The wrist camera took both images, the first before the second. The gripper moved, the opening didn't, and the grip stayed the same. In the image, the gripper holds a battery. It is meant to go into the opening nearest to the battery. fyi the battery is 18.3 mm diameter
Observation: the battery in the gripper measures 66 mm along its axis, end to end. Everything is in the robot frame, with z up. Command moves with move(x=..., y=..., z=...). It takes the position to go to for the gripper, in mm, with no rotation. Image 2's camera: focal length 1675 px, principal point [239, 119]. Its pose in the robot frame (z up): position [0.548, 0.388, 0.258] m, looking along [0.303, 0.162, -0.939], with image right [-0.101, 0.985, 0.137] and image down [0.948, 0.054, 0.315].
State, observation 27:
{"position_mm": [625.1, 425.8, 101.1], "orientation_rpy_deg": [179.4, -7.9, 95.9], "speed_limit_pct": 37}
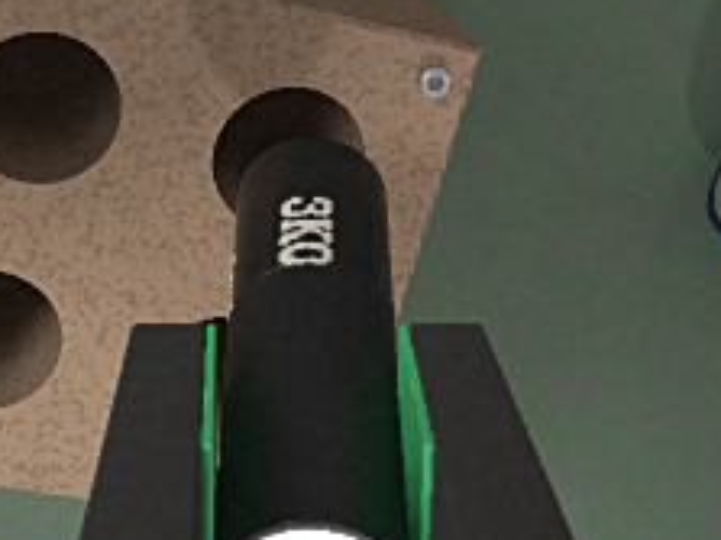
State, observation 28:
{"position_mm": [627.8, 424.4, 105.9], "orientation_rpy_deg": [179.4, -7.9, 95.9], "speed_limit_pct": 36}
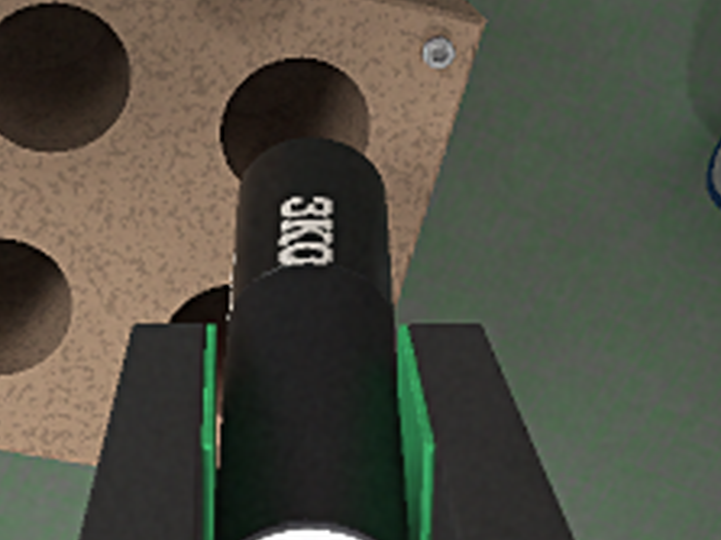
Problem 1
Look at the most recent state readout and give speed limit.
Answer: 36%

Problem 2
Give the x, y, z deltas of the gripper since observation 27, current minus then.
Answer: [2.7, -1.4, 4.8]
